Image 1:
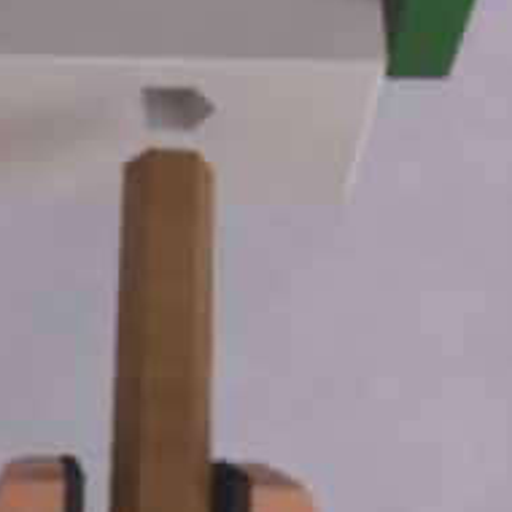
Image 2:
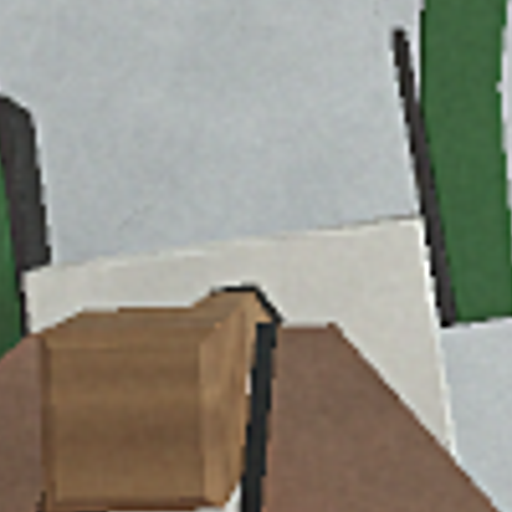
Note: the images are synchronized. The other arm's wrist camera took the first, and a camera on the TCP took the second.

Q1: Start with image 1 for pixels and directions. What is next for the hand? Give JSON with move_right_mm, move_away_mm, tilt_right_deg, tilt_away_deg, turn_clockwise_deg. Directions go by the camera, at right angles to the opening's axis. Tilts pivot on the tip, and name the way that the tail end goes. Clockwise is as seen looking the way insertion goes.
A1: {"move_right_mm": 0.0, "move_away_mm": 0.2, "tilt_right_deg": 1, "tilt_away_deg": 0, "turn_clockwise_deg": -6}
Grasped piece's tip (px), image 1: (168, 168)
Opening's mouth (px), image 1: (168, 109)
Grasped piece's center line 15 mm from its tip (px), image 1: (164, 323)
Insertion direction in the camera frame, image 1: [0.00, -0.83, 0.56]
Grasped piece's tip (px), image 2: (232, 330)
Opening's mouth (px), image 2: (238, 326)
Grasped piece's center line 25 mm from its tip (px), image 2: (197, 361)
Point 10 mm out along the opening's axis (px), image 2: (229, 336)
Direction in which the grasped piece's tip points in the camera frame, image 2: [0.10, 0.05, 0.99]
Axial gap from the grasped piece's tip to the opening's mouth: 6 mm
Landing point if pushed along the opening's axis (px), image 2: (238, 324)
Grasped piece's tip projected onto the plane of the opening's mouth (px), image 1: (168, 108)
